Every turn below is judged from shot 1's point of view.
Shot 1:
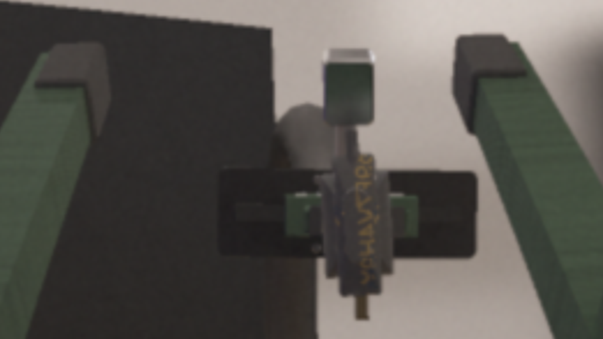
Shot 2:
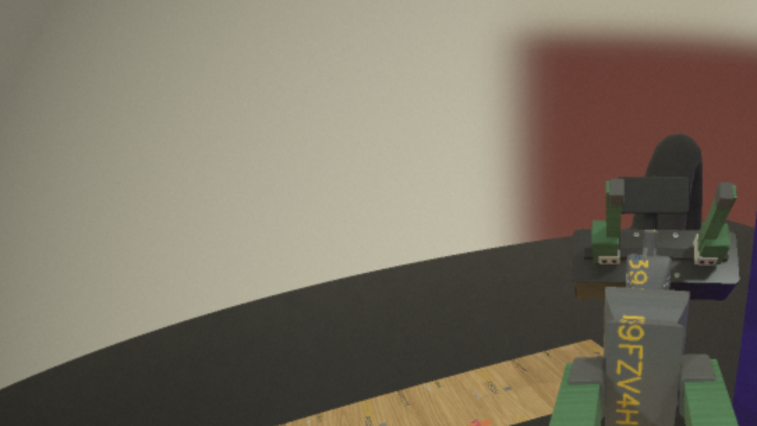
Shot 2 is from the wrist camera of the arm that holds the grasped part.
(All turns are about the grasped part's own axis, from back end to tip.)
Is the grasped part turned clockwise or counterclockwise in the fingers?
counterclockwise
